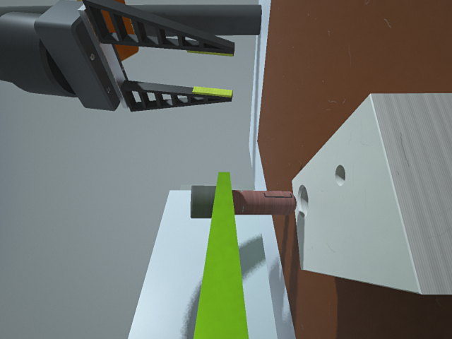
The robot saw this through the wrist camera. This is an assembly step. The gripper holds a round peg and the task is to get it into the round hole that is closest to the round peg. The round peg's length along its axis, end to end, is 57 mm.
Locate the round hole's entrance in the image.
(302, 200)
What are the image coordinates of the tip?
(292, 203)
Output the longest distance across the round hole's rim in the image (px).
28
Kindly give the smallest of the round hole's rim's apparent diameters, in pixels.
9
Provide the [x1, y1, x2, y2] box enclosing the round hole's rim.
[298, 187, 307, 215]
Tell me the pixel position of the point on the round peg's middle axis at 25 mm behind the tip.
(249, 202)
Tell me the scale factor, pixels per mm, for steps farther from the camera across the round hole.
0.6
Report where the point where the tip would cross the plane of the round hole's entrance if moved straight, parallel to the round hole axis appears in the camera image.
(301, 203)
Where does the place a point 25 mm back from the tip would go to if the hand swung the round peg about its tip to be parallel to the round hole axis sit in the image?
(248, 203)
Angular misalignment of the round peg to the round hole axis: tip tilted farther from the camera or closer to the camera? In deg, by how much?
10 degrees farther
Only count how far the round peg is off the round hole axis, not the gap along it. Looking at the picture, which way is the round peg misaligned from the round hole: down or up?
Down
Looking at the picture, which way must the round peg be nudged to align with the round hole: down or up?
Up
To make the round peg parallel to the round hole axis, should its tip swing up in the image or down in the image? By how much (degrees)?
1 degree up
